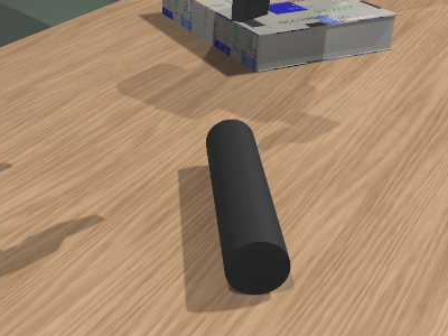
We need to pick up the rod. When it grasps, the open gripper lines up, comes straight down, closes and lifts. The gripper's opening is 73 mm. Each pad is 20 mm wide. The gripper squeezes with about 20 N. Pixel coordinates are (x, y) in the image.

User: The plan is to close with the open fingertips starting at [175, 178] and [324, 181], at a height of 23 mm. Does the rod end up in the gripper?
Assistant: No.
